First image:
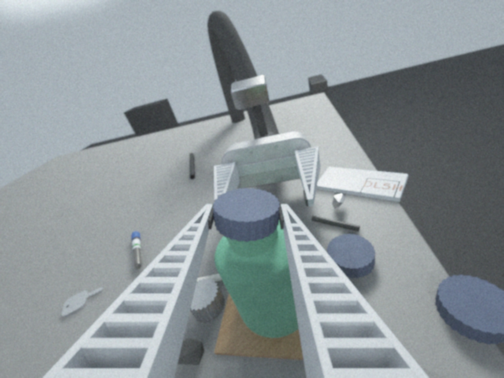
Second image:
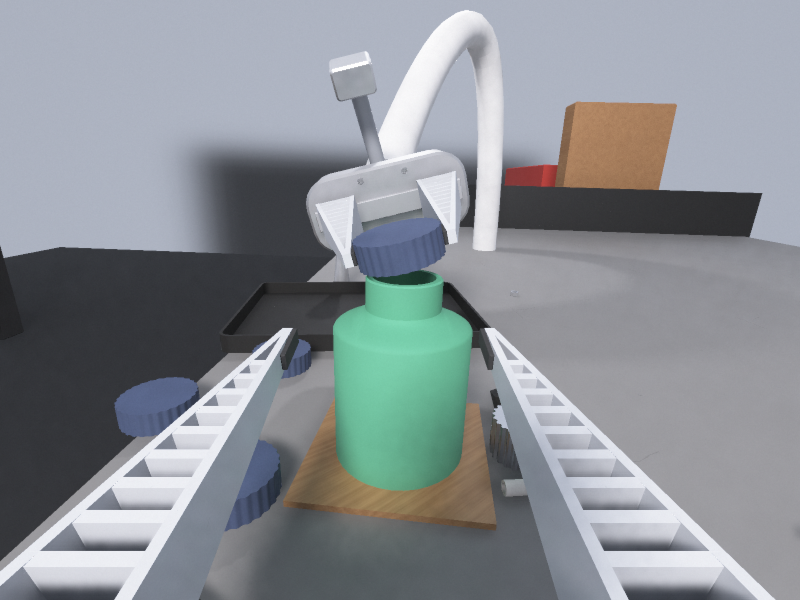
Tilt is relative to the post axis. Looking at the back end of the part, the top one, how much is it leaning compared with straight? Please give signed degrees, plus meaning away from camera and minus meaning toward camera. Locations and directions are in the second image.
-7°
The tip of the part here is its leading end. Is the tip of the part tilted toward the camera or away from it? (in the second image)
away
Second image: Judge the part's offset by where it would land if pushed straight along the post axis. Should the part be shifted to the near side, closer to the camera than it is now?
Yes
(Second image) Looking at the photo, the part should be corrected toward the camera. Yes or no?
Yes
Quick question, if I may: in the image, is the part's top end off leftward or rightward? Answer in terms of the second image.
It is off 14° leftward.
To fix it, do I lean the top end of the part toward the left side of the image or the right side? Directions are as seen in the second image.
Right side
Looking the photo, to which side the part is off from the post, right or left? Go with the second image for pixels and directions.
Left
